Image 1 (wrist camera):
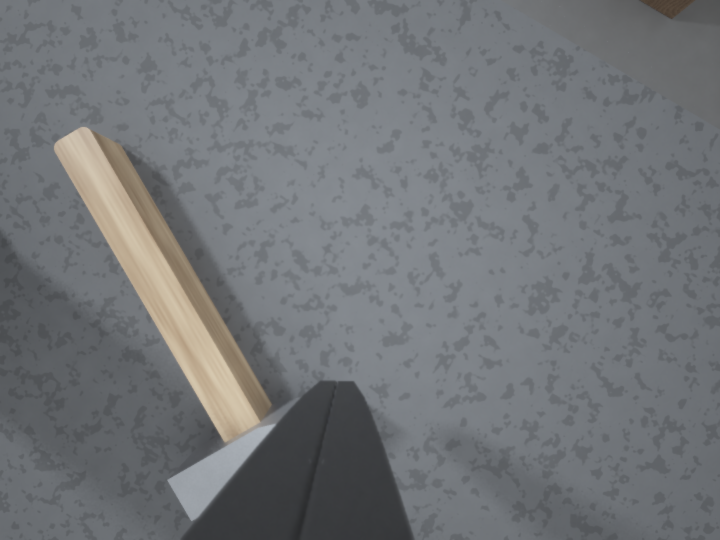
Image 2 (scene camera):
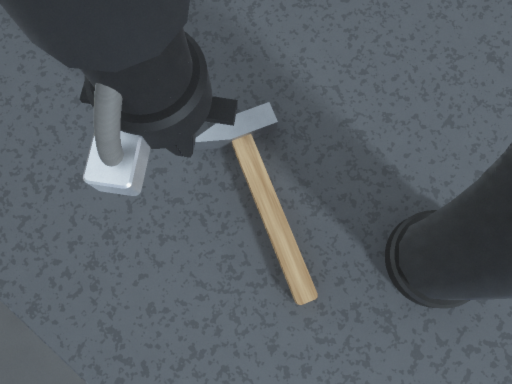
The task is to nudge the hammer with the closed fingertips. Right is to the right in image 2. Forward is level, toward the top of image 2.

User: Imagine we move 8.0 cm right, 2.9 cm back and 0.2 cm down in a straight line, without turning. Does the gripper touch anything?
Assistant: No
